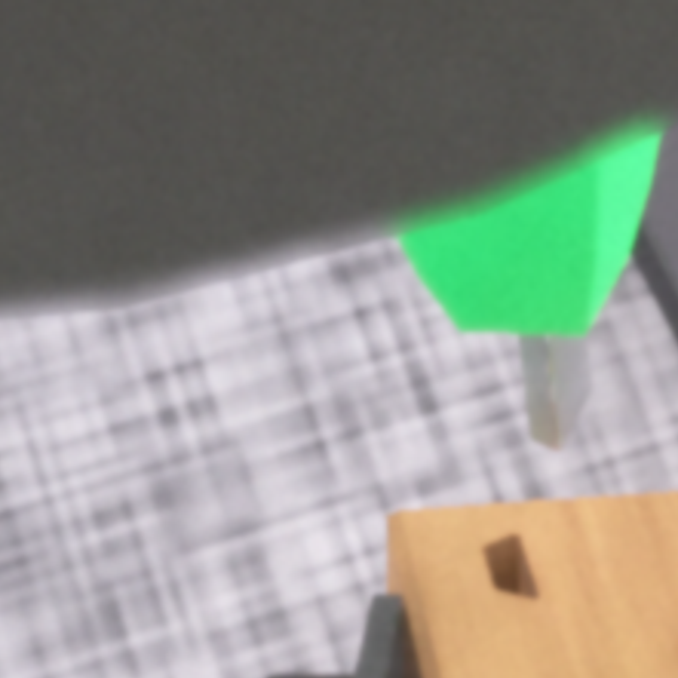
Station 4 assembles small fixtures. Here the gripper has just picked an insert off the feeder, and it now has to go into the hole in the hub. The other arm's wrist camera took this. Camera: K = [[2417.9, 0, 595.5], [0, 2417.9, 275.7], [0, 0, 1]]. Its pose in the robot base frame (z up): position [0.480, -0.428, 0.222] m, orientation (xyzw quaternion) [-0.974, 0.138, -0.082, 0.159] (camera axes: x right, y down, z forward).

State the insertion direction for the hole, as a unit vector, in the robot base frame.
[-0.17, -0.72, -0.67]
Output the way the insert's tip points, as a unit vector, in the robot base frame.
[-0.05, -0.73, -0.68]
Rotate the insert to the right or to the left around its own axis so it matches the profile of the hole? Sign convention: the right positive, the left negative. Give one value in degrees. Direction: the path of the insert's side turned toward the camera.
24.6
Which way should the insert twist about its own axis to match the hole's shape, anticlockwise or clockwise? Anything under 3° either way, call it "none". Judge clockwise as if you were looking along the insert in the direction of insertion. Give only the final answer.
Anticlockwise
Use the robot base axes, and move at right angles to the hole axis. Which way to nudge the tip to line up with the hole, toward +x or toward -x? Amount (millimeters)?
2.0 mm -x
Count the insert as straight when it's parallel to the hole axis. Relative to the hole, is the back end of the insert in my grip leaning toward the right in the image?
No
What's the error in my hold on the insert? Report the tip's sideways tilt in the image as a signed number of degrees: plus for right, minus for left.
6.5°
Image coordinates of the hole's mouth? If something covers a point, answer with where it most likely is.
(508, 566)
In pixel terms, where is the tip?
(558, 420)
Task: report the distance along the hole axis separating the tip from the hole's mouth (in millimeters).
7.2
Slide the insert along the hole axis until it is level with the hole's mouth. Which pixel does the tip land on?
(555, 564)
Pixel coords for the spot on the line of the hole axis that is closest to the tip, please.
(510, 422)
